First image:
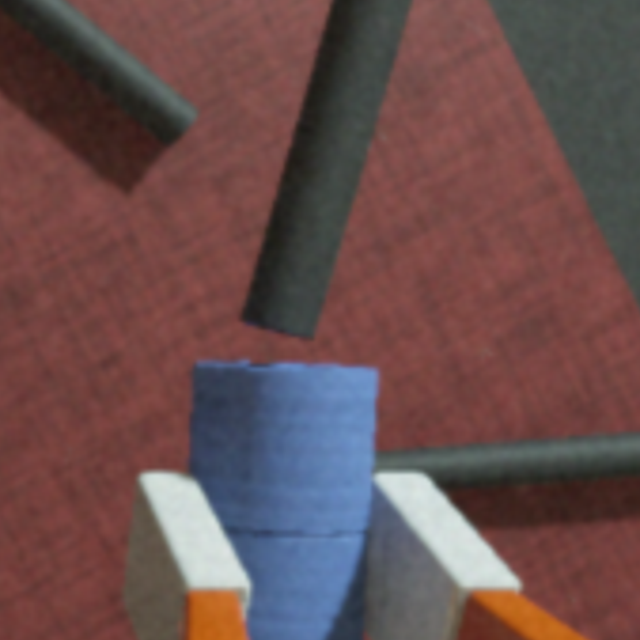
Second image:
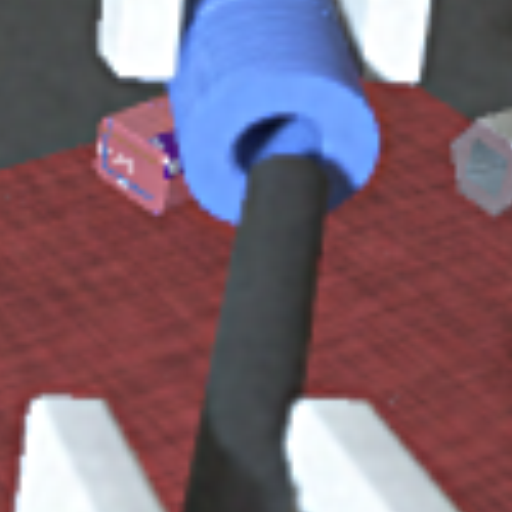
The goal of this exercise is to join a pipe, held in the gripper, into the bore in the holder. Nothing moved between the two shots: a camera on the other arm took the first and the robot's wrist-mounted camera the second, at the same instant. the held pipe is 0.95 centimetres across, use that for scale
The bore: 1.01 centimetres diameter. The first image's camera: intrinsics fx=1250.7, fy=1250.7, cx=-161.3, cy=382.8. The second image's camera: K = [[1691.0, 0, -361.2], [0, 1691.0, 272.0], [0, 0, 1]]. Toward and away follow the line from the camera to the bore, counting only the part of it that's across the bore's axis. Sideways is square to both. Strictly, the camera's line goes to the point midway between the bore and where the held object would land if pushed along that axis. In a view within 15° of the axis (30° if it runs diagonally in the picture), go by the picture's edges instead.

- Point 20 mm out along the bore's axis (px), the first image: (290, 210)
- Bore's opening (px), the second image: (279, 153)

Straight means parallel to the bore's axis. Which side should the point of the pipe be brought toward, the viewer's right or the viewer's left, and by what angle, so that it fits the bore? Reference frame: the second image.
The viewer's left, 12°

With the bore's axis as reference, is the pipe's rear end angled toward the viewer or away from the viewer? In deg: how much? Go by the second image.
Toward, 6 deg

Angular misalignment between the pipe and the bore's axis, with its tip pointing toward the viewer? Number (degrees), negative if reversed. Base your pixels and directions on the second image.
-6
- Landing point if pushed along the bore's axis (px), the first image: (274, 365)
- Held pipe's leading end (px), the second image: (287, 186)
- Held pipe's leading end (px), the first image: (275, 330)
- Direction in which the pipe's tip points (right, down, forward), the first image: [-0.26, 0.96, 0.07]
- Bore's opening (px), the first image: (282, 366)

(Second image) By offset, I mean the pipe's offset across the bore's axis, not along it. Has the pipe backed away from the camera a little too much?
Yes
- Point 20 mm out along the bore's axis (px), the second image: (306, 253)
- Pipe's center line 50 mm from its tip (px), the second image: (243, 461)
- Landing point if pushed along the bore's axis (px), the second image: (281, 165)

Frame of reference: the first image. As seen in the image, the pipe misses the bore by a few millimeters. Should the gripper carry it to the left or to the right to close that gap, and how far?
To the right, 1 mm

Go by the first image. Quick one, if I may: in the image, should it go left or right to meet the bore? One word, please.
right
